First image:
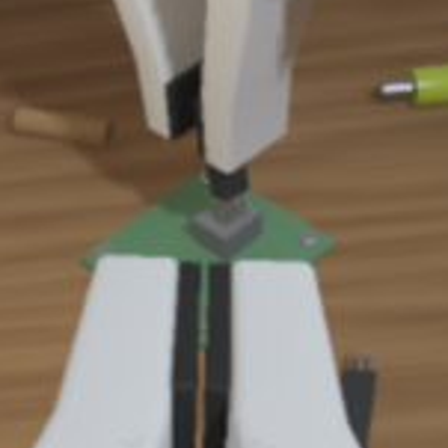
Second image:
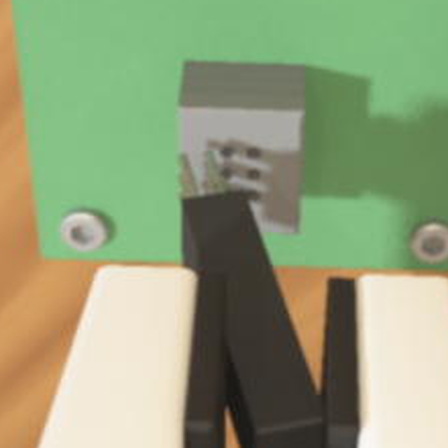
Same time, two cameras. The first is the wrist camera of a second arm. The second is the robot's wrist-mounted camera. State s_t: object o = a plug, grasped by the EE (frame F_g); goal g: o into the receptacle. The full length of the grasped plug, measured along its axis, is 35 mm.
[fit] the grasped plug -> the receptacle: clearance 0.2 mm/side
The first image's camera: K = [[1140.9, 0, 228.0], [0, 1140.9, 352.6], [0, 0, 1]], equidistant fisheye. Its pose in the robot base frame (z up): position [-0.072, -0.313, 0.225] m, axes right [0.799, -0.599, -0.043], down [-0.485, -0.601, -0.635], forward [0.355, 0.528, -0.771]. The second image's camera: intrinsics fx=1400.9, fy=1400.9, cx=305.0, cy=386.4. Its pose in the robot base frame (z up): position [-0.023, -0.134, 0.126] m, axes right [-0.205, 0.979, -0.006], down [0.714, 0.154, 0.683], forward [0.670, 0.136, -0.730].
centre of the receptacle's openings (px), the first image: [227, 213]
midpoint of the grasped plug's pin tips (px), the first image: [234, 217]
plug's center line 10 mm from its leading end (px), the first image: [229, 184]
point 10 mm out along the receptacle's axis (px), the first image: [225, 186]
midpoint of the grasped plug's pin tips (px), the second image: [195, 174]
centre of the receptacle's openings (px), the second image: [240, 175]
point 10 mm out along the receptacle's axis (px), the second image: [236, 235]
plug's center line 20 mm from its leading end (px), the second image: [245, 324]
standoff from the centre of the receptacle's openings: 3 mm
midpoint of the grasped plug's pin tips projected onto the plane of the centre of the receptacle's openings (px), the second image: [196, 159]
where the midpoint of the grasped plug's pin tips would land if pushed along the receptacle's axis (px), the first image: [234, 224]
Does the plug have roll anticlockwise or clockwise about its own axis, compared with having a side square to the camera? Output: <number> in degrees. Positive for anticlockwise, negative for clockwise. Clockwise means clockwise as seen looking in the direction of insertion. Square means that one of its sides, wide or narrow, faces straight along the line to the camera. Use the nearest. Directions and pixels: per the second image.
-13.4
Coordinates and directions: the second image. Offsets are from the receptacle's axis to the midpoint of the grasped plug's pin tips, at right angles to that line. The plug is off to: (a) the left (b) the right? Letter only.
a
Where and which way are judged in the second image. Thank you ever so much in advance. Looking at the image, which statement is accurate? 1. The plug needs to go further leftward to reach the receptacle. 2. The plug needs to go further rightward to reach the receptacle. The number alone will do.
2
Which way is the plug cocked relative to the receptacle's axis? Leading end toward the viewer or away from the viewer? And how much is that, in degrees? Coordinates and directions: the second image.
toward, 7.6°
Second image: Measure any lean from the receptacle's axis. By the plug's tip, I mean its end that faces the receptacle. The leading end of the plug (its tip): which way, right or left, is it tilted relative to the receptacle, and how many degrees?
Left, 17.1°
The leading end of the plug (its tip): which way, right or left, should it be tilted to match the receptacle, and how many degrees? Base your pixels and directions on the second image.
Right, 17.1°
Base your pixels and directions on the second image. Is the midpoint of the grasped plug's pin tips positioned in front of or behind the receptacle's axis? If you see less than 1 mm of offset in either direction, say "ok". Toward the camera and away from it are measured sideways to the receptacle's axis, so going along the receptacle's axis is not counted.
in front
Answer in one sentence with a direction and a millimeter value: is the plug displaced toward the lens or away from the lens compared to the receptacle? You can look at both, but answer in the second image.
It is displaced 1 mm toward the lens.
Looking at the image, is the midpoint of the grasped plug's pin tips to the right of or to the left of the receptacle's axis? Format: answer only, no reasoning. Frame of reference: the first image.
right
